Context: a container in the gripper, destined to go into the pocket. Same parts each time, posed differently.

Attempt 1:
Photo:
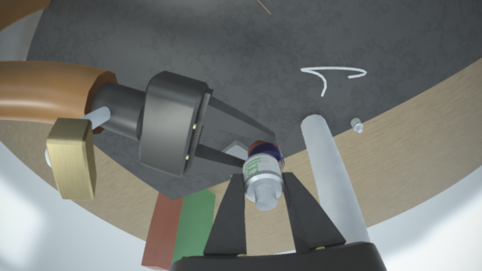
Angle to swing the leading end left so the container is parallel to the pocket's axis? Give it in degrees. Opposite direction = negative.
0
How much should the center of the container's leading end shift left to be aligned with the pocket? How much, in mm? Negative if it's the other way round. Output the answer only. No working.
-5
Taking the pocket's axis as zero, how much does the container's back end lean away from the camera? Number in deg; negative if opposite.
0
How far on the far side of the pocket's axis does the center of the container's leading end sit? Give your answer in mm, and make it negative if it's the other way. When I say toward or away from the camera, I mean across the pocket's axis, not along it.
-18

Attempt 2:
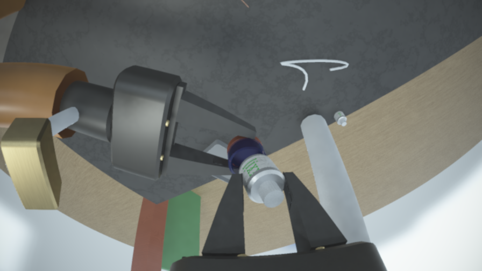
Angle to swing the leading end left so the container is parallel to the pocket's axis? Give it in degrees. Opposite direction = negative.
-8
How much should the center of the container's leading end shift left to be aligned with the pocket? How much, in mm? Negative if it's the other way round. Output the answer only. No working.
+5
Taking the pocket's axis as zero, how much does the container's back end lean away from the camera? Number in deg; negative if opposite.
-6
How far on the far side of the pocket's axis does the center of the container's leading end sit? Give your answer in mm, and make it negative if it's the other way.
-2

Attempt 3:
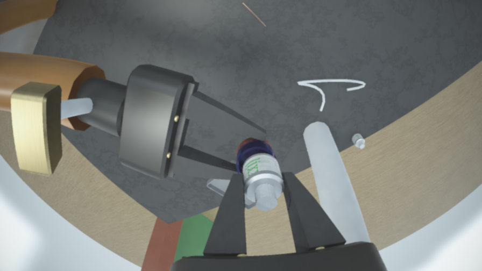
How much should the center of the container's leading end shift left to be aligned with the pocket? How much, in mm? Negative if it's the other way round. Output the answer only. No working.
+3
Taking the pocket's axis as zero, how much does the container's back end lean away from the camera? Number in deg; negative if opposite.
+8
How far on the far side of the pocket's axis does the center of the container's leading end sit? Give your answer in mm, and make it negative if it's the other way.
-1

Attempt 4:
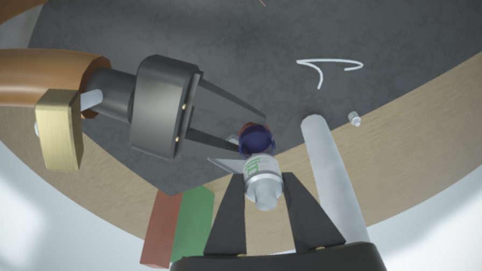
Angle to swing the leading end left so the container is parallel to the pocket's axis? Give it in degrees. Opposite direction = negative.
0
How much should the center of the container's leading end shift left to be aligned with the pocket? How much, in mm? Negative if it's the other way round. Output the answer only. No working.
0
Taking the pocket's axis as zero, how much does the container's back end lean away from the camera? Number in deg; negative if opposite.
0
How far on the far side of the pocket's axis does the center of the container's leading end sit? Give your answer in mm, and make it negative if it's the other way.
0

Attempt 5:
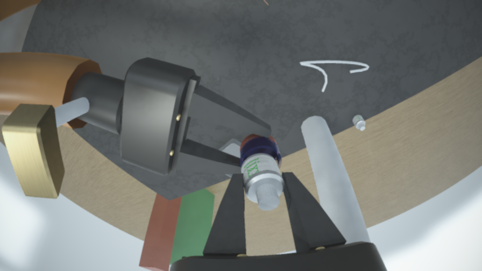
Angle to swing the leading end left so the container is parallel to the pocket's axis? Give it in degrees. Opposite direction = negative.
-4
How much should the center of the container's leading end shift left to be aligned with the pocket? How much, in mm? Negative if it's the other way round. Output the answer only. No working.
-3

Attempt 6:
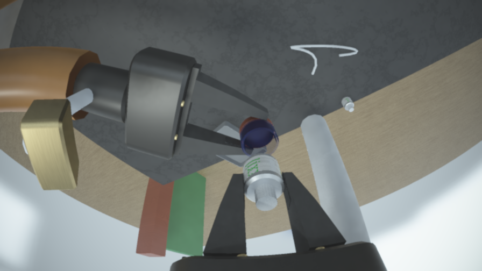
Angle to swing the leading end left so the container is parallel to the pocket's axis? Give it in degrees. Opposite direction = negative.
+2
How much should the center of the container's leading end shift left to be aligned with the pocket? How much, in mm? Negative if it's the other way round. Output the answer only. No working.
-5
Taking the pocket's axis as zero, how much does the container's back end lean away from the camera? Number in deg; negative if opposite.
-6
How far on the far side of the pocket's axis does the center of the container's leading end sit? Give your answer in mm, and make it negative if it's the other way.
+3

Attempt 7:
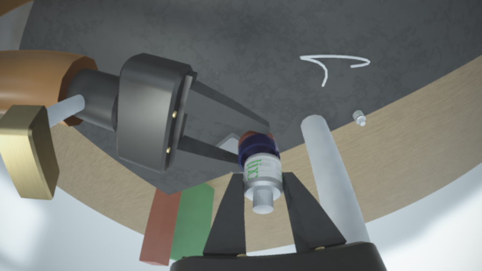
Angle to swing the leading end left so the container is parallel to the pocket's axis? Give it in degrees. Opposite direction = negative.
+7
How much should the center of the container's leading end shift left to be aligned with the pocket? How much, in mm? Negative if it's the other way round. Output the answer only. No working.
+2
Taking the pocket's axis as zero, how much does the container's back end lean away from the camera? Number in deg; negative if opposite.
+12

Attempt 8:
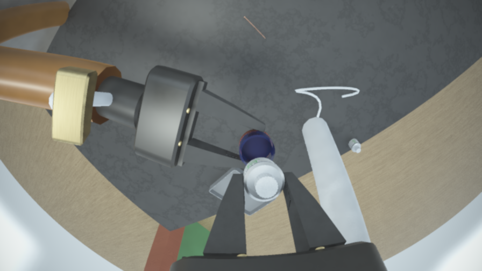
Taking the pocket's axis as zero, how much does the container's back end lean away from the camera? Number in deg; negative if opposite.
-15
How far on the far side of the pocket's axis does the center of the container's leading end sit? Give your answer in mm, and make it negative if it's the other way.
+8
